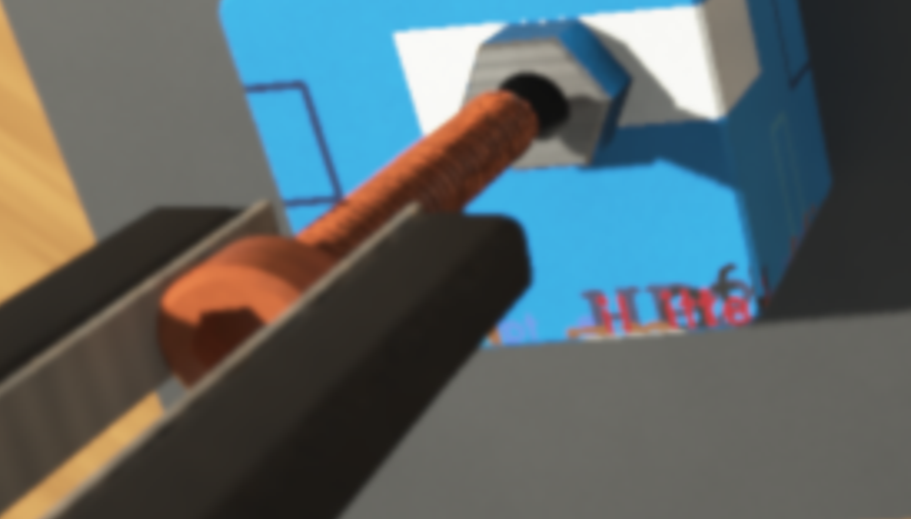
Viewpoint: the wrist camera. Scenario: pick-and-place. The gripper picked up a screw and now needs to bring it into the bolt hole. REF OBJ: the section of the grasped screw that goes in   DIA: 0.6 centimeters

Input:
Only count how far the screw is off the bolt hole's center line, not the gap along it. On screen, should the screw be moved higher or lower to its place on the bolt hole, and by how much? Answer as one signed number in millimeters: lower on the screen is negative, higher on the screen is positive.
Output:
-0.7 mm
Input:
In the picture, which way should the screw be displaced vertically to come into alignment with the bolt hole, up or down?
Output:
Down
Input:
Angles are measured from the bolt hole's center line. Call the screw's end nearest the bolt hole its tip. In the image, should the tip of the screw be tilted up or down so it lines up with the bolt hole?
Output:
up
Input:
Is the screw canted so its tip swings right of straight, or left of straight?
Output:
Left
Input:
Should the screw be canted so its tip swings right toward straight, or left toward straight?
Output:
Right
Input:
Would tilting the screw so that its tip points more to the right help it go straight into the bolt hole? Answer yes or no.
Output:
yes
